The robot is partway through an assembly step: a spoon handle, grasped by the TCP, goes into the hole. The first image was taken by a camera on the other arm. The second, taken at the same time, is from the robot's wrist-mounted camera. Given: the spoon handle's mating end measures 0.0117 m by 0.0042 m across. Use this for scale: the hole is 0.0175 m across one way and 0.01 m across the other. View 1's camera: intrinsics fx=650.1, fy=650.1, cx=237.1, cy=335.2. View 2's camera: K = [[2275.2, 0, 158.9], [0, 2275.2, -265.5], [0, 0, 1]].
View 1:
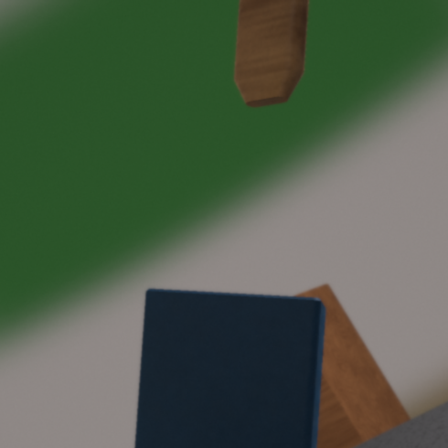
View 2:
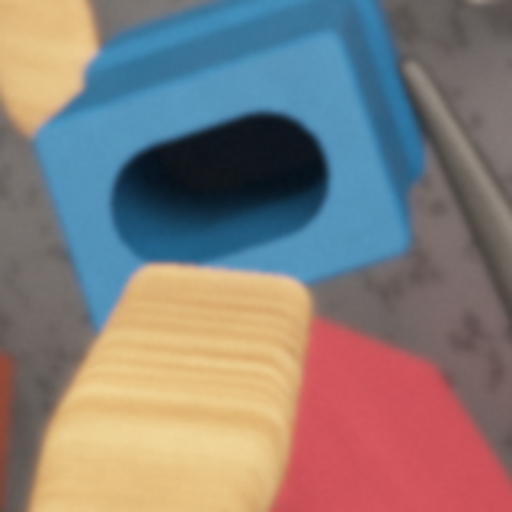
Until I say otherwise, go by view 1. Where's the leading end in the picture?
(266, 102)
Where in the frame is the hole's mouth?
(241, 297)
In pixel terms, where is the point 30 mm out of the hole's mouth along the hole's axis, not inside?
(254, 106)
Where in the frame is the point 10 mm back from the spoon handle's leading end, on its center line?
(271, 37)
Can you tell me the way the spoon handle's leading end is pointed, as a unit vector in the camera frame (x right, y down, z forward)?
[-0.07, 1.00, -0.01]
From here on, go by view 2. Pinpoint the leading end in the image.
(223, 290)
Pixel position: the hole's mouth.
(219, 190)
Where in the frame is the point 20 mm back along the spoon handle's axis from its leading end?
(195, 369)
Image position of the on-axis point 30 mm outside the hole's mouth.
(182, 272)
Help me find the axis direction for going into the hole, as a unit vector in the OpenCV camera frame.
[0.11, 0.02, 0.99]
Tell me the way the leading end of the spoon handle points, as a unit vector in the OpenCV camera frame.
[0.11, 0.02, 0.99]
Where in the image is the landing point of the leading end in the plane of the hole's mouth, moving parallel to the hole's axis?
(254, 205)
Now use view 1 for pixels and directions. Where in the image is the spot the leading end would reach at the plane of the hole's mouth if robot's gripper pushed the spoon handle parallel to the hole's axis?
(253, 297)
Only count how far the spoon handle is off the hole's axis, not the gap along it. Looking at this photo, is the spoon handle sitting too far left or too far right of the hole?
It's sitting too far right.
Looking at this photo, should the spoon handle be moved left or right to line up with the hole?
It should be moved left.
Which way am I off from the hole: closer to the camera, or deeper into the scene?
Closer to the camera.
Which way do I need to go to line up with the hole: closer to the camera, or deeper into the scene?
Deeper into the scene.
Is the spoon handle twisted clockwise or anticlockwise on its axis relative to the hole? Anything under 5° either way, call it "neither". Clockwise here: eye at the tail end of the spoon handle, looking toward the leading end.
clockwise
